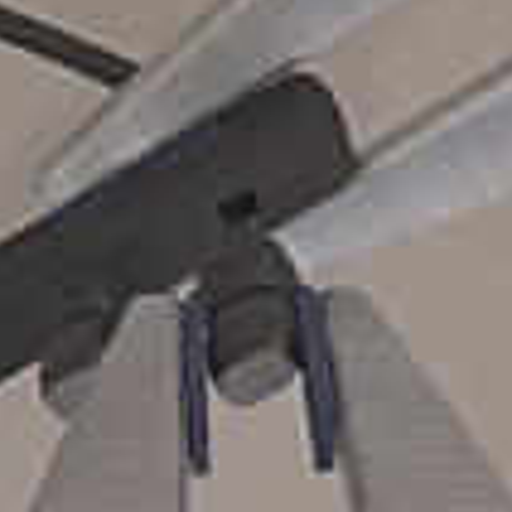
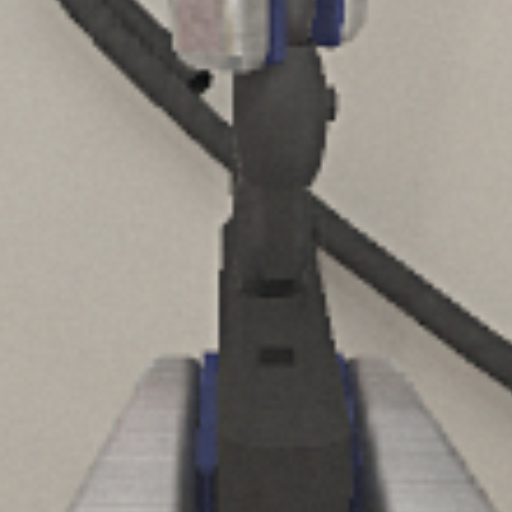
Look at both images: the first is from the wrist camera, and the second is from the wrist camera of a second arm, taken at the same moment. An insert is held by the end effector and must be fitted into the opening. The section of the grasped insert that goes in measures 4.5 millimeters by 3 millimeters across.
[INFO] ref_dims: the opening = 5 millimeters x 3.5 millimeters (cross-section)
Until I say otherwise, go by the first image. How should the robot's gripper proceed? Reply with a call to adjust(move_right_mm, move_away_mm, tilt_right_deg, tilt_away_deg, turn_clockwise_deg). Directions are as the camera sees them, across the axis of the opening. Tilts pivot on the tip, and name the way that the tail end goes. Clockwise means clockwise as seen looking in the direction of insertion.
adjust(0.1, 0.1, 0, 0, 0)
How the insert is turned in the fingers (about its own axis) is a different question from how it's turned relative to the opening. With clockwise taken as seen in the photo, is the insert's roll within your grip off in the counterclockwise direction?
Yes
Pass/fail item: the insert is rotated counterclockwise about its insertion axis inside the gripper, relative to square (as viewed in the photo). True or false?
True
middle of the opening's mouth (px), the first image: (239, 208)
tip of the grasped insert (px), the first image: (241, 233)
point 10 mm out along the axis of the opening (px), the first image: (242, 240)
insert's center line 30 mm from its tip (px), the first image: (253, 353)
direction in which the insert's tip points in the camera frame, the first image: [0.00, -0.31, 0.95]
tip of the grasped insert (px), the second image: (278, 273)
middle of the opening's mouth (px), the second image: (277, 355)
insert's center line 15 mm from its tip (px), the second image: (278, 117)
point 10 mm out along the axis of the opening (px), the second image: (277, 255)
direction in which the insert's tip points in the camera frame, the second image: [0.01, 0.98, 0.22]
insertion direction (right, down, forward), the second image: [0.00, 0.98, 0.22]
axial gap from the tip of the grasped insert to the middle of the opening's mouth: 8.2 mm
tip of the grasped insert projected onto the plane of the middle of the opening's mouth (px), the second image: (278, 355)
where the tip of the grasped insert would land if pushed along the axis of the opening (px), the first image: (239, 207)
